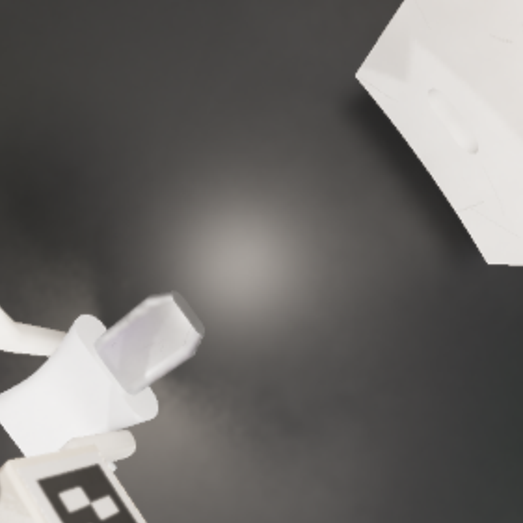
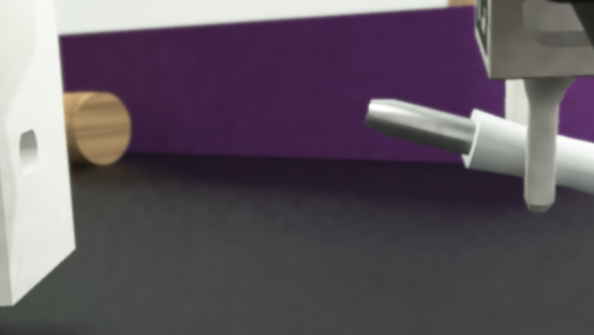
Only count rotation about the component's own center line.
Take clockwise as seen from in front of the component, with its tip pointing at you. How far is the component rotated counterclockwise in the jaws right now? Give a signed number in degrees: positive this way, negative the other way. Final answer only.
+17
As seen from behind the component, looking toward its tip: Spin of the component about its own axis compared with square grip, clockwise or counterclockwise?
clockwise
